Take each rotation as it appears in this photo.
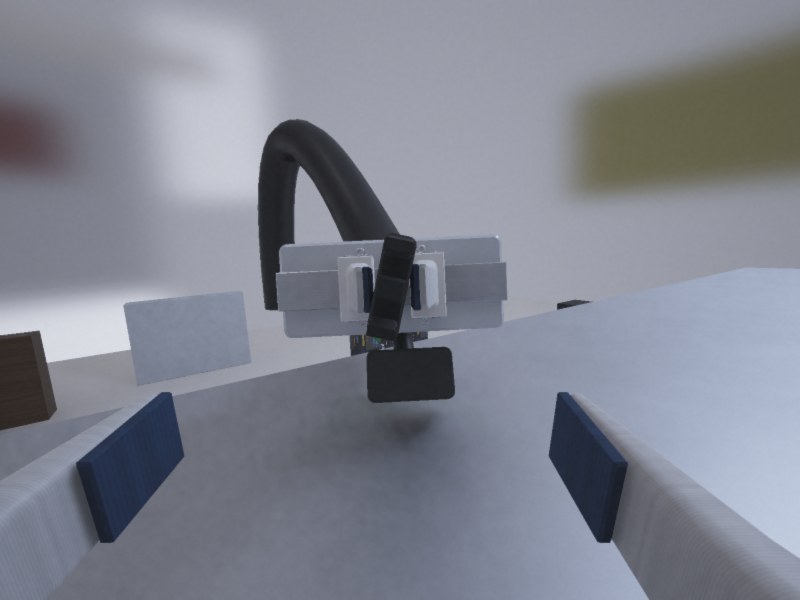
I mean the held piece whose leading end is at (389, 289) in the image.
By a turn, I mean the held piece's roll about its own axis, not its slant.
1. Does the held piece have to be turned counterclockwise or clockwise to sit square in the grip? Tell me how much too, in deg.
14.4° counterclockwise

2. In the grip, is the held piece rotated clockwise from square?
Yes
